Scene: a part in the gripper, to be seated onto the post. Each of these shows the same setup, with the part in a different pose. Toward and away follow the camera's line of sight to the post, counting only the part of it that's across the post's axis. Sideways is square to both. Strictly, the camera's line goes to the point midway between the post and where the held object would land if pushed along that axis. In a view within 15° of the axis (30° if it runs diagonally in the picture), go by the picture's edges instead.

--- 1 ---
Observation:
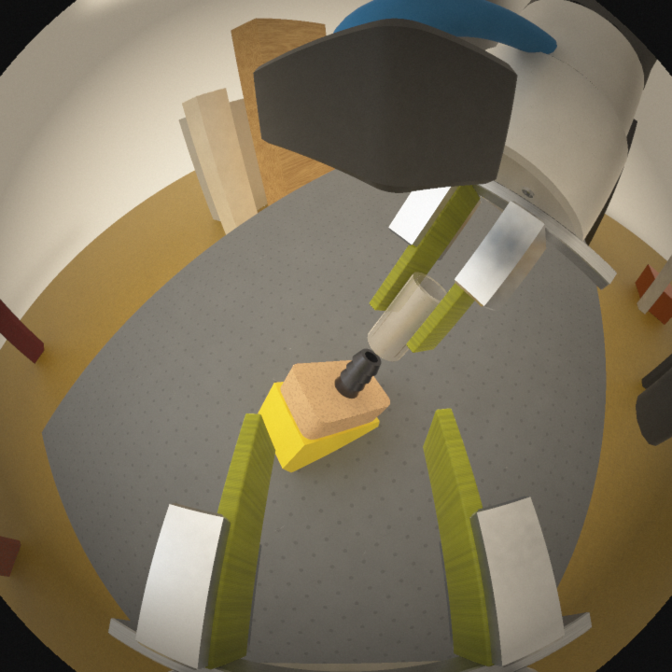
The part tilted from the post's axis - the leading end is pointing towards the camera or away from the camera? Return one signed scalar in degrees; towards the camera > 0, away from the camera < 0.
-11
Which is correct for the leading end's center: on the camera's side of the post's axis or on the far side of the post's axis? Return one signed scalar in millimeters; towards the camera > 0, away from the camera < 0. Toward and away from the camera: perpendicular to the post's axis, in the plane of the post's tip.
-3.2
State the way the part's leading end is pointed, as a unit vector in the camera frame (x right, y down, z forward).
[-0.41, 0.63, 0.66]

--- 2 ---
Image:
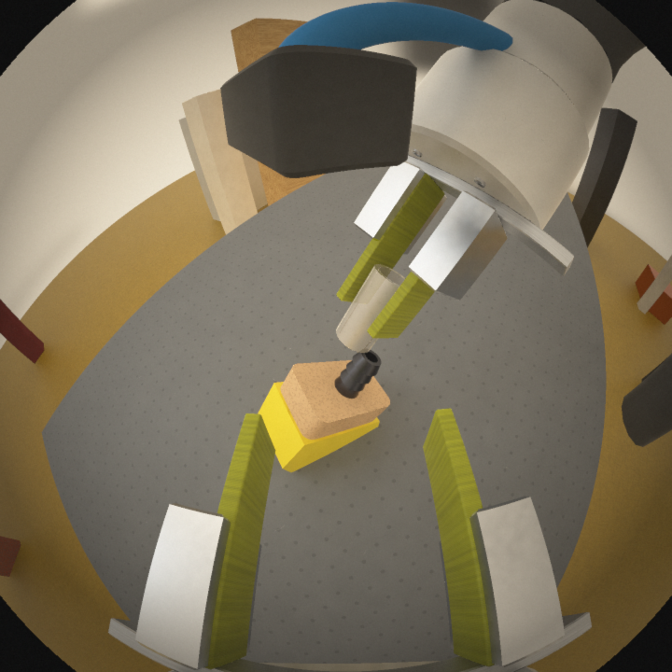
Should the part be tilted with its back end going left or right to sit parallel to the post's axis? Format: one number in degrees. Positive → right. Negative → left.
1
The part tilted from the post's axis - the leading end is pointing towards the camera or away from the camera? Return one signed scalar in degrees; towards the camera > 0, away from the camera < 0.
-3
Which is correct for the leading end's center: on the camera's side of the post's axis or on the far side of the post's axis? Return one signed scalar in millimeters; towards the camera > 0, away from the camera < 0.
-3.1
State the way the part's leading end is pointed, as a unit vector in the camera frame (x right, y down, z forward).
[-0.44, 0.72, 0.54]

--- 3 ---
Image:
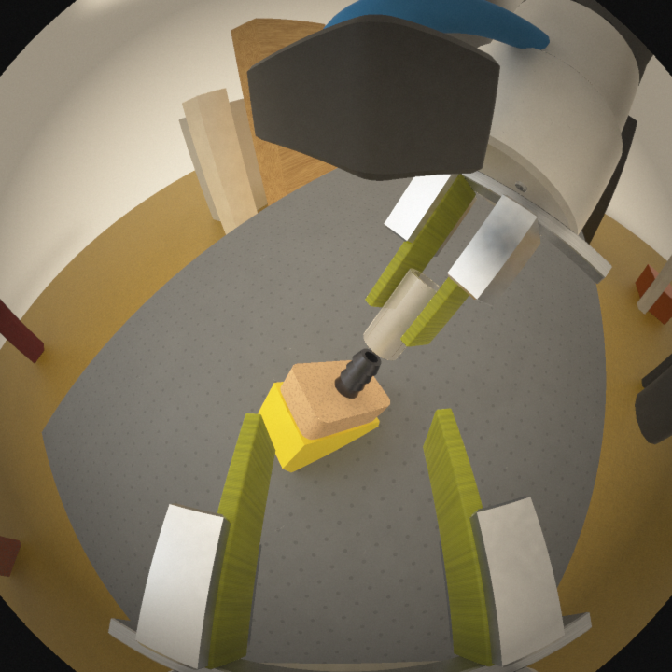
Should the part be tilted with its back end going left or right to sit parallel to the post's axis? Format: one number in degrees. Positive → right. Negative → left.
0
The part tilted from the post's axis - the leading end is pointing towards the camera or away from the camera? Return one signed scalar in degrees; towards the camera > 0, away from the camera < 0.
0
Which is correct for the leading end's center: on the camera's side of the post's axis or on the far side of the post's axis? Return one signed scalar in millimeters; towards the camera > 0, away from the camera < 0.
0.0
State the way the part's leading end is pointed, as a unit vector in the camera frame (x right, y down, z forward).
[-0.48, 0.72, 0.51]

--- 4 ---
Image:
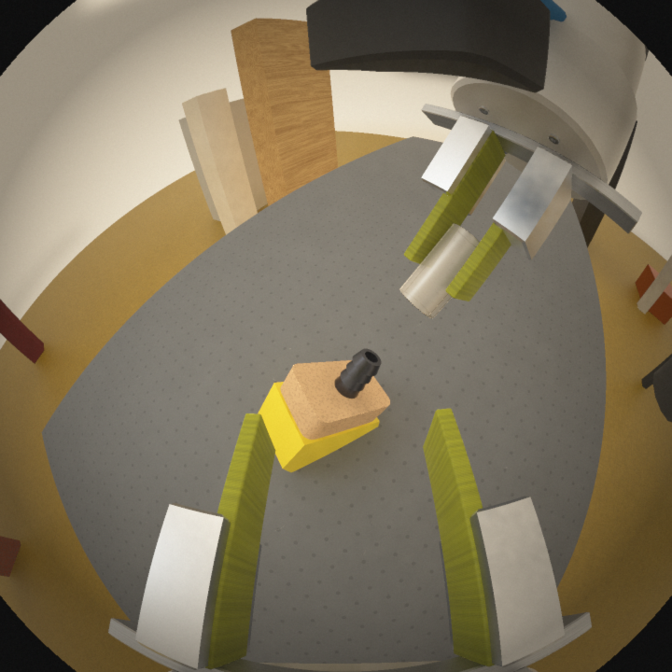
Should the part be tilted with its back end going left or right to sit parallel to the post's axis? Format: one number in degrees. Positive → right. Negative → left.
-4
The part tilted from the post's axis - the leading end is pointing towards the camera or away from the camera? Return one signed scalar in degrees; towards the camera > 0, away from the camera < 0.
6
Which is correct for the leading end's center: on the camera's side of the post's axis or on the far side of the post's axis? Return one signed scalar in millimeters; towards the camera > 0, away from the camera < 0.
-2.7
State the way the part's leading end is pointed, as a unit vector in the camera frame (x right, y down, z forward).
[-0.57, 0.71, 0.42]

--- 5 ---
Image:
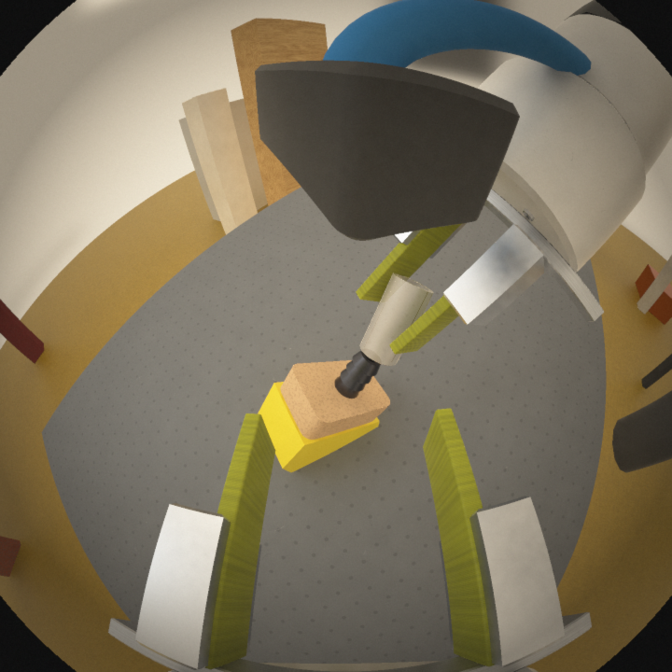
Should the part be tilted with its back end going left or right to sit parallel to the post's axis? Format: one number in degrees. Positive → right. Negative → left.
11
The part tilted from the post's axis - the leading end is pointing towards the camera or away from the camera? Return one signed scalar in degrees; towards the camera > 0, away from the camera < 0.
4
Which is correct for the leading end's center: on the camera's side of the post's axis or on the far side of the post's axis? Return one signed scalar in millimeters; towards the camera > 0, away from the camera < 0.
0.3
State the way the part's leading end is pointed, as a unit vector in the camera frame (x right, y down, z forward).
[-0.36, 0.84, 0.40]

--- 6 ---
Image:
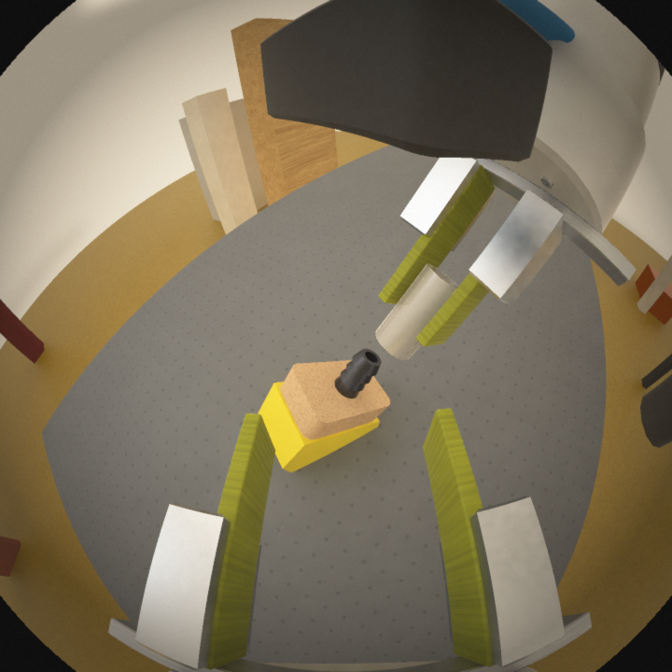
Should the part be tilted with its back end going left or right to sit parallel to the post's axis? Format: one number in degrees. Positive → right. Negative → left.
-1
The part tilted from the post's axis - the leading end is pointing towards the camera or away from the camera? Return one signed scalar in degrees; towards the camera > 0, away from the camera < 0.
-1
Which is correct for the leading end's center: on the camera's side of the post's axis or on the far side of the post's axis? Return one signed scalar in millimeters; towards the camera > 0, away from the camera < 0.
3.6
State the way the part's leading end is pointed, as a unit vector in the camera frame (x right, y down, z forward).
[-0.48, 0.70, 0.52]

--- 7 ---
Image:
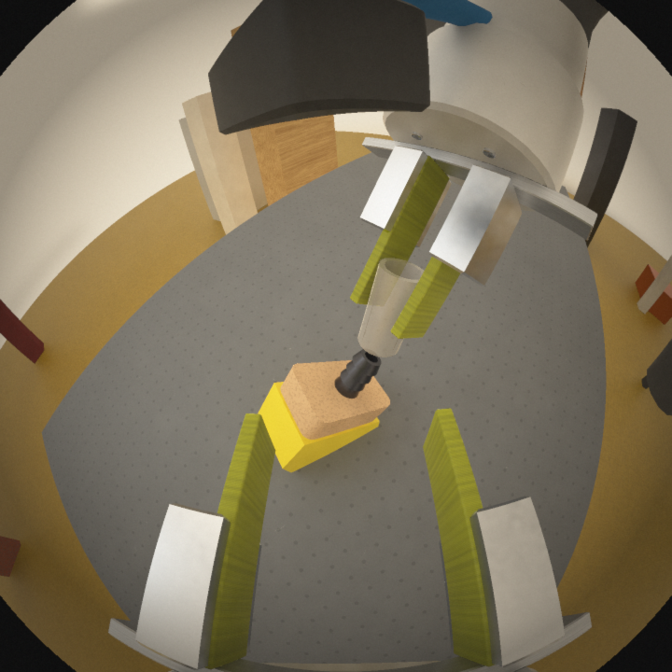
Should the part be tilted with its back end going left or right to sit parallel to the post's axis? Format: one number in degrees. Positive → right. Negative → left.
14
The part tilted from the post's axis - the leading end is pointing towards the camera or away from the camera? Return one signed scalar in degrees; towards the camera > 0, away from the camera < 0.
-14
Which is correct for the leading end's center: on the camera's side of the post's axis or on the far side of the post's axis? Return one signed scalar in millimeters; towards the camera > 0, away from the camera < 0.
3.6
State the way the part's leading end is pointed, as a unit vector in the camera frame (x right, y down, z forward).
[-0.17, 0.75, 0.64]

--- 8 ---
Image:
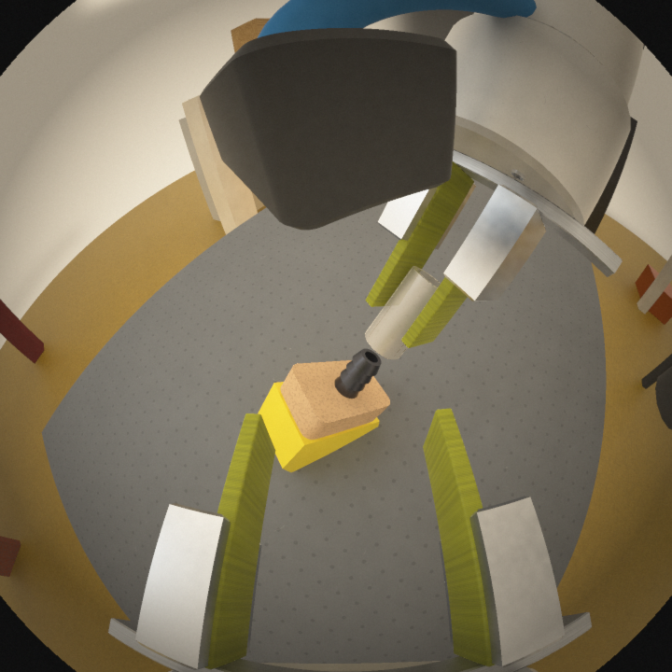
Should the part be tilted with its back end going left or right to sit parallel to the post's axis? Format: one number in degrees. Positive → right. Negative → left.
0
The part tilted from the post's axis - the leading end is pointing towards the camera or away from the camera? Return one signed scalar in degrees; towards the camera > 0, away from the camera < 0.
0
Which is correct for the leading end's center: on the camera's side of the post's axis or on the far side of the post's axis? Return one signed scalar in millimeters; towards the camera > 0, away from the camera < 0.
1.7
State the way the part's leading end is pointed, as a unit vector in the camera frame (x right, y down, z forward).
[-0.48, 0.72, 0.51]
